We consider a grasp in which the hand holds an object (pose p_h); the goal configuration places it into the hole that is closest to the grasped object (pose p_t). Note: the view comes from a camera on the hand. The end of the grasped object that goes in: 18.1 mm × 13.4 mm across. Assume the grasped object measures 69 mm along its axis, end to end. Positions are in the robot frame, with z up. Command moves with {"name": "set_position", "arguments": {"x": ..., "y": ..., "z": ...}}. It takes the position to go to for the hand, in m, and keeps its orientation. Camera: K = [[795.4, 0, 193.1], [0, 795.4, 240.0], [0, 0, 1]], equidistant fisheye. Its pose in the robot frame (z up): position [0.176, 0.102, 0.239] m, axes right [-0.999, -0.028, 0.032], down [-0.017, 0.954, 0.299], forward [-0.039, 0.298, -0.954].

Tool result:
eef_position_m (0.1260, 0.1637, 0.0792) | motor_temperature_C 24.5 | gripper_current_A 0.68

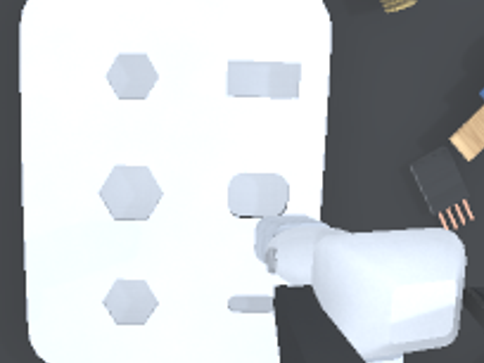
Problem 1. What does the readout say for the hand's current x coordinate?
0.1260
